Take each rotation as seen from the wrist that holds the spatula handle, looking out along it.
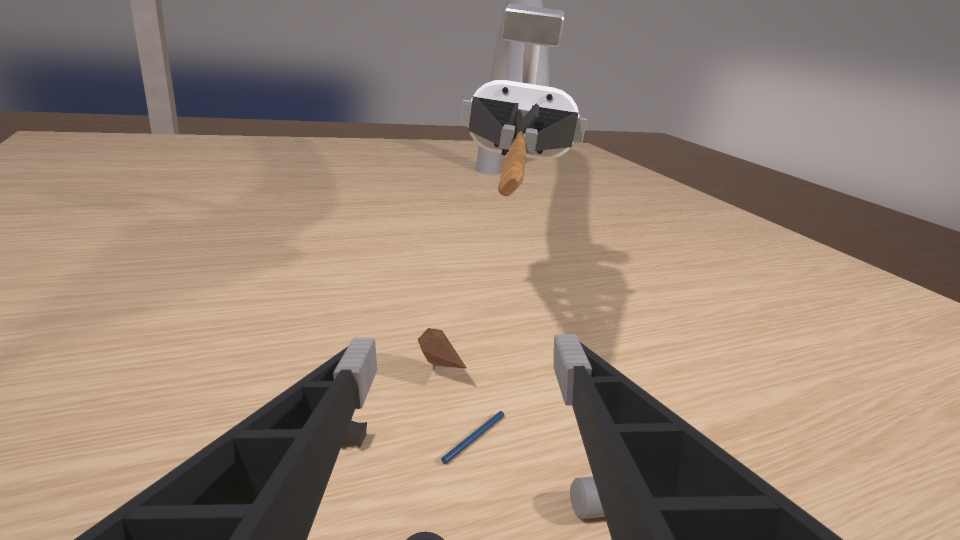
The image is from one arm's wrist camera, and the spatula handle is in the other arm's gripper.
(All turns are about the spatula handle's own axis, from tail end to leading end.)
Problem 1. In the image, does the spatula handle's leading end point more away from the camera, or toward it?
toward

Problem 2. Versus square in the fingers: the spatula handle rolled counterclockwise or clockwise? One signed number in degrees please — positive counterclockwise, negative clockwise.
32
